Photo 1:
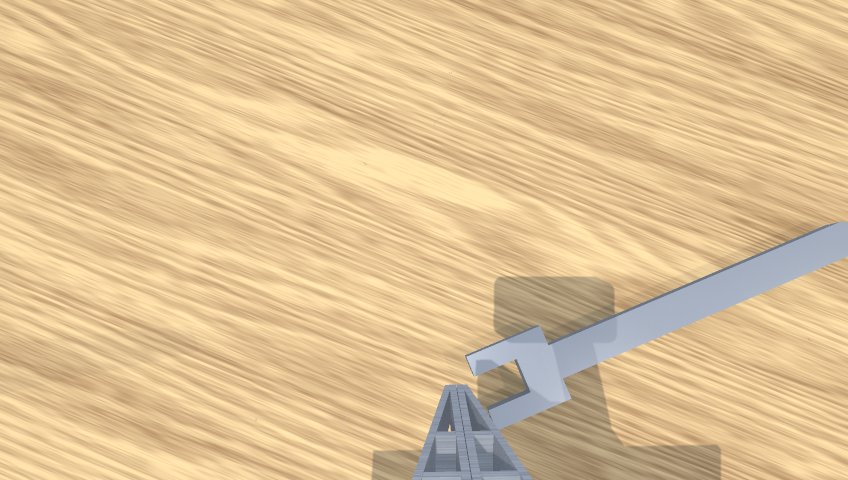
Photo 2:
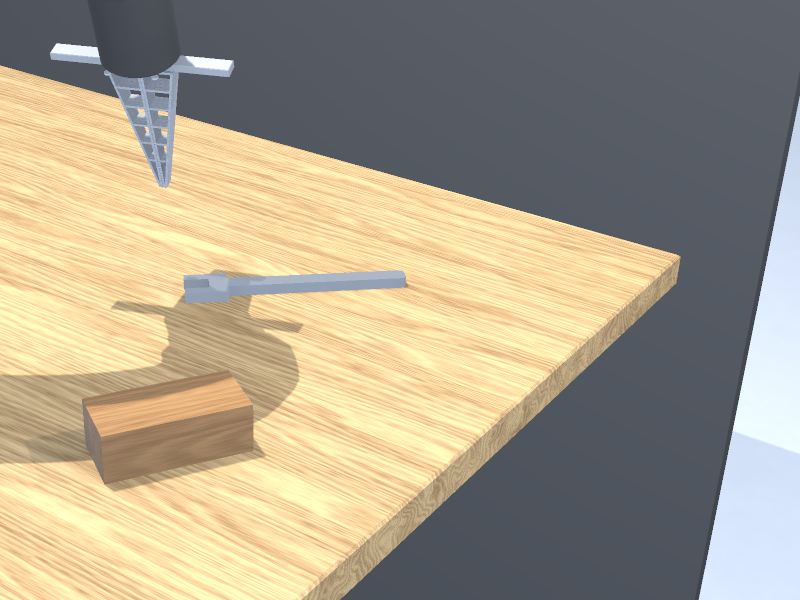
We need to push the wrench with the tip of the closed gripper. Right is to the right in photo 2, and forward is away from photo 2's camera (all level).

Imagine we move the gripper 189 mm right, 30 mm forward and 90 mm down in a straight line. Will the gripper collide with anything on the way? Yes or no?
Yes
